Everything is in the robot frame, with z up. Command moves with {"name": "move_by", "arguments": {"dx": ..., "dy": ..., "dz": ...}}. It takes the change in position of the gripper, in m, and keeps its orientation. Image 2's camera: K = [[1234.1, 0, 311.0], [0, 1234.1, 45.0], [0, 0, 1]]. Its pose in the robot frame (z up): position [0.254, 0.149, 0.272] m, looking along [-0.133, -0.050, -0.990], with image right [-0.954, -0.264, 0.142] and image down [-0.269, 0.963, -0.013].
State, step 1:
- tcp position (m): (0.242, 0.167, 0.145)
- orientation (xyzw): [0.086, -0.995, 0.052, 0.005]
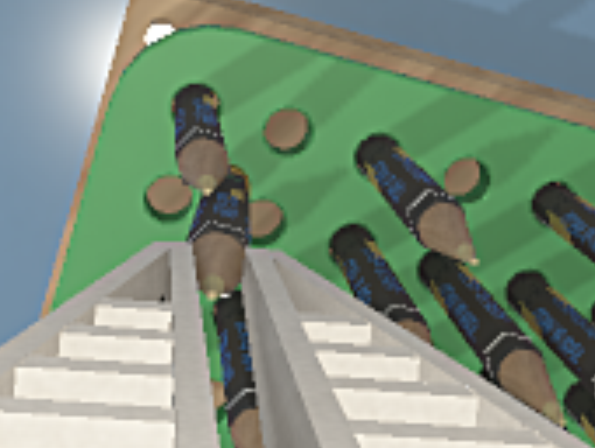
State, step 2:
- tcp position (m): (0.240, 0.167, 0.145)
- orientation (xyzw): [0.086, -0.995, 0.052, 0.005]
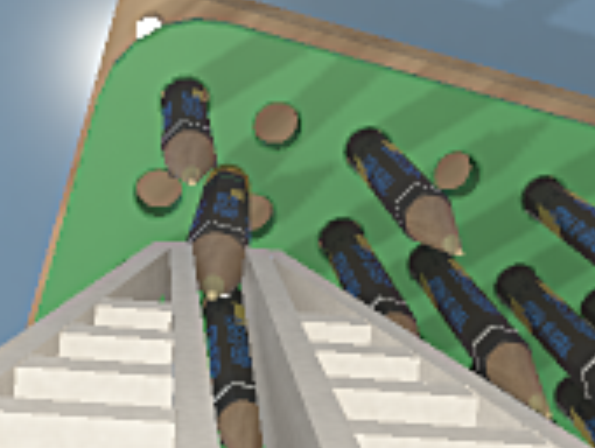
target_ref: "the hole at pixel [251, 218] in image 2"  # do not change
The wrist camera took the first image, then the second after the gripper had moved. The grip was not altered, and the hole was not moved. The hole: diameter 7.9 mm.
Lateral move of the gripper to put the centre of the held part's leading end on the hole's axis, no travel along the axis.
{"name": "move_by", "arguments": {"dx": -0.006, "dy": 0.005, "dz": -0.001}}

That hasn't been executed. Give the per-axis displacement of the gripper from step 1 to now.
(-0.002, 0.000, 0.000)

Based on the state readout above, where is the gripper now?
(0.240, 0.167, 0.145)

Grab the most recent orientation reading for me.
[0.086, -0.995, 0.052, 0.005]
